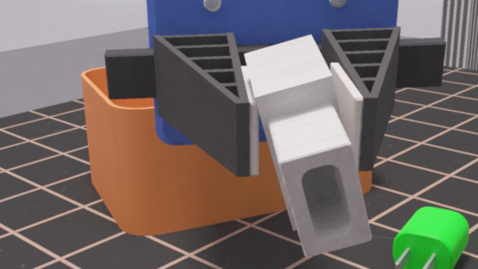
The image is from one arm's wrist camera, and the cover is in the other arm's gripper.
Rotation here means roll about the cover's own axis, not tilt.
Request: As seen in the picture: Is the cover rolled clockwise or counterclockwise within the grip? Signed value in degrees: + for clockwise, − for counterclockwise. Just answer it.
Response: -14.9
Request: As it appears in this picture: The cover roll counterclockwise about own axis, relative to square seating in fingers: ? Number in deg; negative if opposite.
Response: 14.9
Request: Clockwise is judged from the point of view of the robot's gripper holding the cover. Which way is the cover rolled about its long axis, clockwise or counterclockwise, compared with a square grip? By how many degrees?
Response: clockwise, 14.9 degrees
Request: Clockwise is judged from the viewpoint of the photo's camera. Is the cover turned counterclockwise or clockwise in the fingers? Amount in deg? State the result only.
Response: counterclockwise, 14.9 degrees
